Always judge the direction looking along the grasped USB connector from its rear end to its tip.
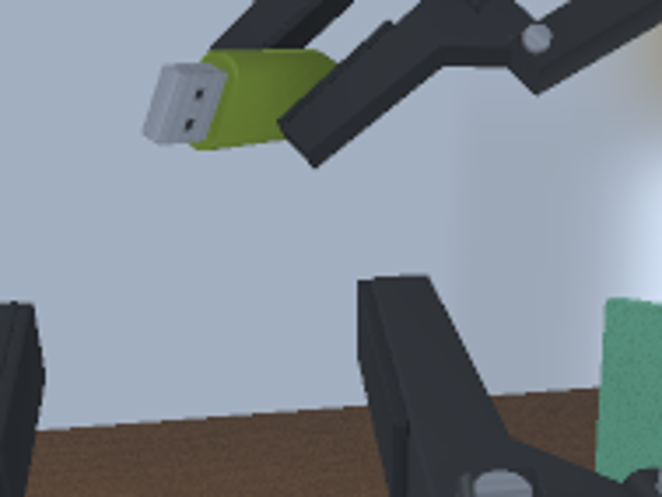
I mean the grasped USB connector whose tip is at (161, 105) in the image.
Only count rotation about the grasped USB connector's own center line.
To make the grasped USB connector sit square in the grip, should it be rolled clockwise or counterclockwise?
Counterclockwise
